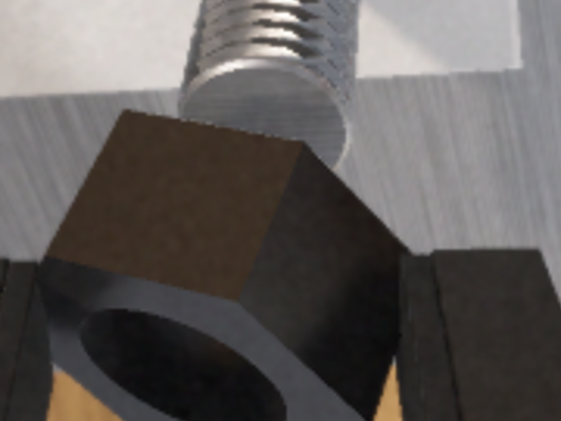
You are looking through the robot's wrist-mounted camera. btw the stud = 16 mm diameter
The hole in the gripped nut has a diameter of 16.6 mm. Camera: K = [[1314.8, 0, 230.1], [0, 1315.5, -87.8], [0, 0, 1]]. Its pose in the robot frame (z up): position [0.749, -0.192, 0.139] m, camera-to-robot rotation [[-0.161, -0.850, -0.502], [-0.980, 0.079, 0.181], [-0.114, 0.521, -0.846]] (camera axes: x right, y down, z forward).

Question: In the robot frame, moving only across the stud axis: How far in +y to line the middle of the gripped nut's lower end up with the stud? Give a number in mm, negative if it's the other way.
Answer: -0.3

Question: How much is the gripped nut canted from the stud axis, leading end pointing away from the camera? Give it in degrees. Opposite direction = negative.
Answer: -15

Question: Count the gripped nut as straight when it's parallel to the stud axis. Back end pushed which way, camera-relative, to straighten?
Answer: Toward the camera.

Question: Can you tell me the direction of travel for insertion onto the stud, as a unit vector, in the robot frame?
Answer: [0.00, 0.00, -1.00]

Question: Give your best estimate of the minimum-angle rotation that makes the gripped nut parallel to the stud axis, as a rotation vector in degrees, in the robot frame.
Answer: [17, 11, 0]

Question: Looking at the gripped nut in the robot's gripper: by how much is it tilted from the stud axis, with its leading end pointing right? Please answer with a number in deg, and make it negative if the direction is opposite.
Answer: +14

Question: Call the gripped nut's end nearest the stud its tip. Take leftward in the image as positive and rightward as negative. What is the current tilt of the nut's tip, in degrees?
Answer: -14°

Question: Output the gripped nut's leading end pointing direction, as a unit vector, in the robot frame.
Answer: [0.18, -0.29, -0.94]

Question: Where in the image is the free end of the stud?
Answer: [262, 132]

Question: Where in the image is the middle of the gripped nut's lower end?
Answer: [246, 222]

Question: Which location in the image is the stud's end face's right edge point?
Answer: [345, 144]

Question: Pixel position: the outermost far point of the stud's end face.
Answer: [254, 192]

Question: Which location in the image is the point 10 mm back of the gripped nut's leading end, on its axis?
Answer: [199, 332]

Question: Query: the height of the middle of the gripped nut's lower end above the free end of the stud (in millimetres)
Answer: 11.0 mm

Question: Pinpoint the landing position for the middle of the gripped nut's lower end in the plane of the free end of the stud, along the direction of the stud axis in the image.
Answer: [259, 132]

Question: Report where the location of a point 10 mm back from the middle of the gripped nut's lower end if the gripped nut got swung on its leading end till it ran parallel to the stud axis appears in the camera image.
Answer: [232, 320]
